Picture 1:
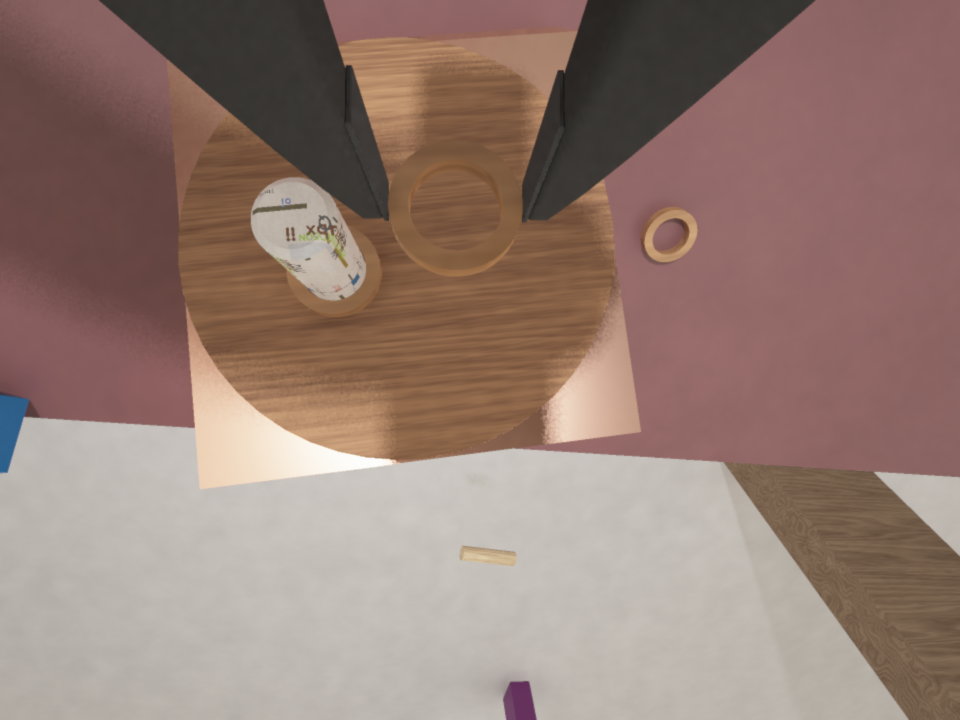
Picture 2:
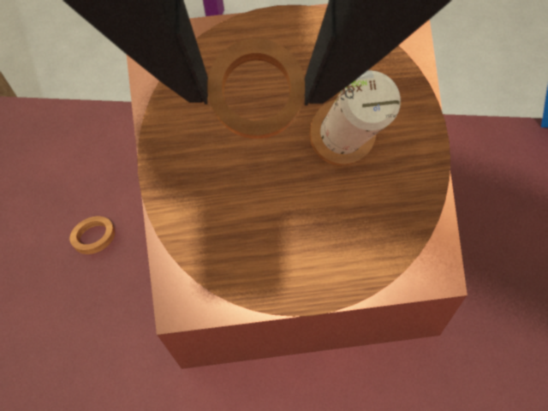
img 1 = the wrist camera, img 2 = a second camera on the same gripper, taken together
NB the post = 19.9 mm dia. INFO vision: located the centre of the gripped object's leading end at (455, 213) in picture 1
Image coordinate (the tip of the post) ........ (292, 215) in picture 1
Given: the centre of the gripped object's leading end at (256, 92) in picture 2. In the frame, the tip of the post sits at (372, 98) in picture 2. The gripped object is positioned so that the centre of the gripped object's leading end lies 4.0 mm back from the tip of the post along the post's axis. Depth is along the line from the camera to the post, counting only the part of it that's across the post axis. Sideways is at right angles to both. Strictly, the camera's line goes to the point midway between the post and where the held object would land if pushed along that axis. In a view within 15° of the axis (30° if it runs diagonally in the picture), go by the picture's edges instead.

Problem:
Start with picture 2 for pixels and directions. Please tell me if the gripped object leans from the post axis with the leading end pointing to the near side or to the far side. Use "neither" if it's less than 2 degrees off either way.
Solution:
neither

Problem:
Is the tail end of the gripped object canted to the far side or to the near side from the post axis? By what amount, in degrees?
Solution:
0 degrees

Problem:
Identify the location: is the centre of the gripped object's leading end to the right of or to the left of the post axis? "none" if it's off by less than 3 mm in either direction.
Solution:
Left

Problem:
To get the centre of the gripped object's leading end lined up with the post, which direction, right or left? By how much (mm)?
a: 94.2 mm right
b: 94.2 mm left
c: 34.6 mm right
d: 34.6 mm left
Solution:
c
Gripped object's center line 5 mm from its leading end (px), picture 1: (455, 205)
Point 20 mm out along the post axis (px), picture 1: (263, 177)
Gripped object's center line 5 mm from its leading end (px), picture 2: (256, 87)
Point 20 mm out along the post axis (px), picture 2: (392, 75)
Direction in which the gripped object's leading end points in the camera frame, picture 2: [-0.02, 0.03, 1.00]
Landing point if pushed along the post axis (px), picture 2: (257, 96)
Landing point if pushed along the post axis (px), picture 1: (455, 220)
